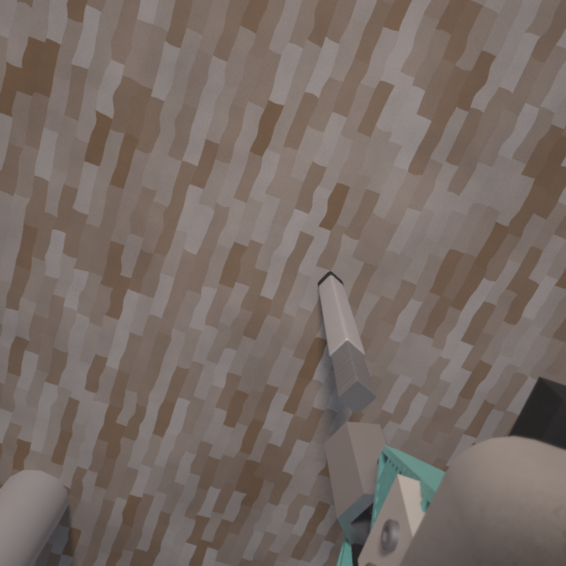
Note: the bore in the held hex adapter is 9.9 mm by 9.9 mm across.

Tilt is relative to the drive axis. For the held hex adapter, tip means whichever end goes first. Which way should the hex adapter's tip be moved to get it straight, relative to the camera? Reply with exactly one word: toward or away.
away

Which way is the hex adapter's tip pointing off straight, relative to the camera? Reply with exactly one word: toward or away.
toward

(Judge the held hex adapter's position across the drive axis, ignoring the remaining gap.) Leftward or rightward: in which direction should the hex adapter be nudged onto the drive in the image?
Rightward

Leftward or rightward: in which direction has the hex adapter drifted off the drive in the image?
Leftward

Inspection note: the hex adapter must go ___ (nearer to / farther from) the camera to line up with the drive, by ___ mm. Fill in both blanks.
Nearer to, 2.4 mm

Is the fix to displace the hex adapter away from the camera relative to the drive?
No

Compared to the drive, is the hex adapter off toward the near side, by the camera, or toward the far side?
Toward the far side, 2.4 mm.

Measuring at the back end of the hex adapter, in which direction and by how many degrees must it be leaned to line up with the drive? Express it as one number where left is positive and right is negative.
+2°

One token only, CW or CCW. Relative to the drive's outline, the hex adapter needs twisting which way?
CW

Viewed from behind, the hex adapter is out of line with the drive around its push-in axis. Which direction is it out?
Counterclockwise
